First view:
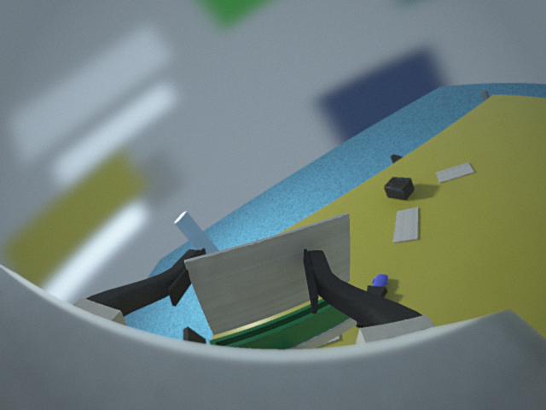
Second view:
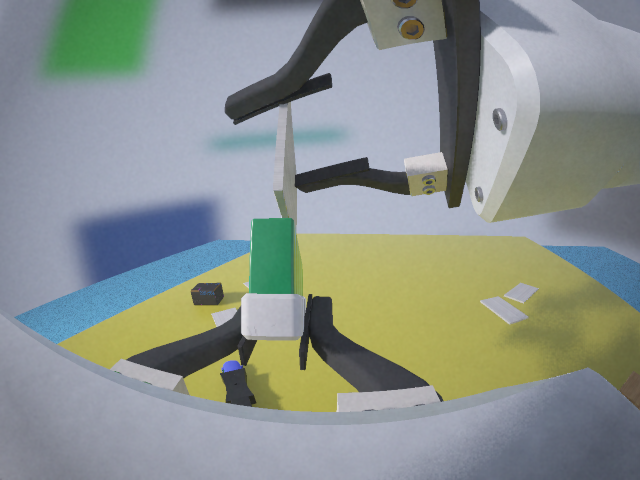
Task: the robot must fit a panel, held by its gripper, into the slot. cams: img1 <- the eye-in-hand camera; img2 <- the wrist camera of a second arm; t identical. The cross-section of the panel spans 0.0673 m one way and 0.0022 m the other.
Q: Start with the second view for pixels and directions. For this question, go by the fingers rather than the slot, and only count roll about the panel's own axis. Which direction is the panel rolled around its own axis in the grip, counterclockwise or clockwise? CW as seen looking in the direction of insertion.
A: Counterclockwise
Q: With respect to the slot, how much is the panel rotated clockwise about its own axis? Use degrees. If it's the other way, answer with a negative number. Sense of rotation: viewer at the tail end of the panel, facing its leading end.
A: 0.0
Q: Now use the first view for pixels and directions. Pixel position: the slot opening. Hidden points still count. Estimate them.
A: [288, 320]
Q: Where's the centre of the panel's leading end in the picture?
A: [287, 308]
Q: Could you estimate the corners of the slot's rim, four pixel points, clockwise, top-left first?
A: [215, 342], [345, 290], [349, 293], [216, 347]
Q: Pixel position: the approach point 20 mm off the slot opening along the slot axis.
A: [282, 286]
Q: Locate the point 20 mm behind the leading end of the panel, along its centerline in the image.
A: [281, 271]
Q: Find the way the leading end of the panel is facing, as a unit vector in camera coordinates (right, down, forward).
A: [0.14, 0.96, 0.25]
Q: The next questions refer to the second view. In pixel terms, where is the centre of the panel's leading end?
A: [288, 230]
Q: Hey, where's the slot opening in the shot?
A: [287, 251]
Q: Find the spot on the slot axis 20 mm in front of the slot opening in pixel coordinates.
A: [288, 197]
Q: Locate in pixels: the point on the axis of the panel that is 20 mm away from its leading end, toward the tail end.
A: [290, 179]
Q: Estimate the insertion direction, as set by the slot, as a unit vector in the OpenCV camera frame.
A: [0.02, 0.97, -0.23]
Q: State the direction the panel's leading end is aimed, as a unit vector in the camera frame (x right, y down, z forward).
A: [0.02, 0.97, -0.23]
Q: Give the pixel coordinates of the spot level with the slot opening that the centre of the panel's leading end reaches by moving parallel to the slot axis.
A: [288, 251]
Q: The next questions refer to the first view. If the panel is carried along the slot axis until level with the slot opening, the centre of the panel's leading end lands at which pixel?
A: [289, 320]
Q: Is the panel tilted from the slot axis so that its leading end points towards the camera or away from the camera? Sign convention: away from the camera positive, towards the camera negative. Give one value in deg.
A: 0.3
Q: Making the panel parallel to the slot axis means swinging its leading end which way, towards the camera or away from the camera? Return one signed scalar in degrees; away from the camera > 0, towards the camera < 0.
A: -0.3
